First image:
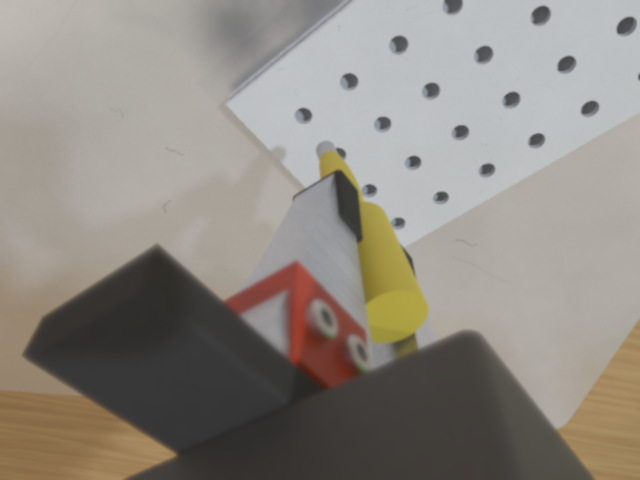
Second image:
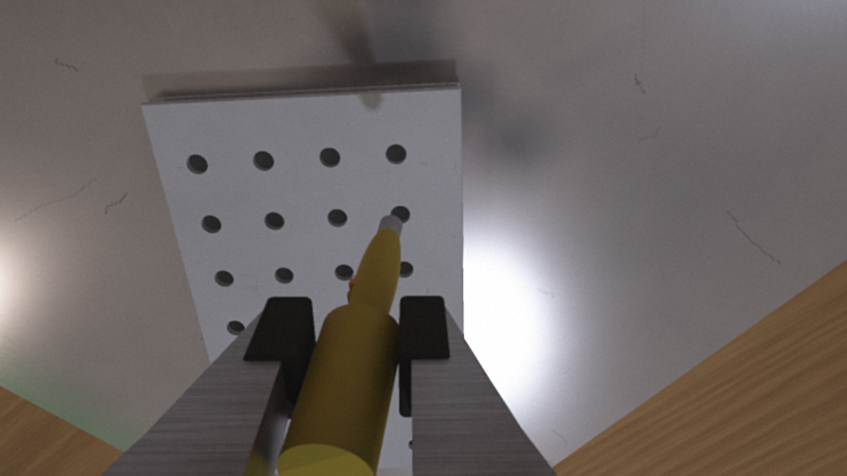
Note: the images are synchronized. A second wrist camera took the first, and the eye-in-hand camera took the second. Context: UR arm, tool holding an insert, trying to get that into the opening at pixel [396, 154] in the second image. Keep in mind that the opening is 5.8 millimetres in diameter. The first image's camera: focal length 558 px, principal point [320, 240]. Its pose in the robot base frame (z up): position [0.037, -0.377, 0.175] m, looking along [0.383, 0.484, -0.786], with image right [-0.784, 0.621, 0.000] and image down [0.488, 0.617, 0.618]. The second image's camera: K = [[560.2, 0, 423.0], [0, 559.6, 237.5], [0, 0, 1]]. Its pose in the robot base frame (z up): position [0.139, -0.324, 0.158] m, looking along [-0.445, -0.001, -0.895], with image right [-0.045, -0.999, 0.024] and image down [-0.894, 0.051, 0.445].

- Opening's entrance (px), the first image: [303, 116]
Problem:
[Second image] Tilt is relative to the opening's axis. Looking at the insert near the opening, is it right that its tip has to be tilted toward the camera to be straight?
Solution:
No
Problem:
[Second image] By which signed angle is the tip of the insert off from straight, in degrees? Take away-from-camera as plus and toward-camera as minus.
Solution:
-9.0°
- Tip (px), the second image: [391, 224]
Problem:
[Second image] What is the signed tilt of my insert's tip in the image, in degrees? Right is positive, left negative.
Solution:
6.2°
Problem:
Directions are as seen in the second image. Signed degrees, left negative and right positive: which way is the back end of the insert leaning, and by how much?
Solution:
-6.2°
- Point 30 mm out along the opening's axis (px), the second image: [393, 194]
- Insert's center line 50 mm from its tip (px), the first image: [371, 265]
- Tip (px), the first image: [325, 148]
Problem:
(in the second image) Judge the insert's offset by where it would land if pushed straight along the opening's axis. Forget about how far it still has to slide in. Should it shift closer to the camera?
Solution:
Yes
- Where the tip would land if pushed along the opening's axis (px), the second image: [394, 181]
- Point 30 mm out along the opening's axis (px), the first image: [300, 163]
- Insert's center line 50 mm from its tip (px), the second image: [347, 390]
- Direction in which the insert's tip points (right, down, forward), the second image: [0.10, -0.57, 0.82]
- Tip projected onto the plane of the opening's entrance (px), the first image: [324, 104]
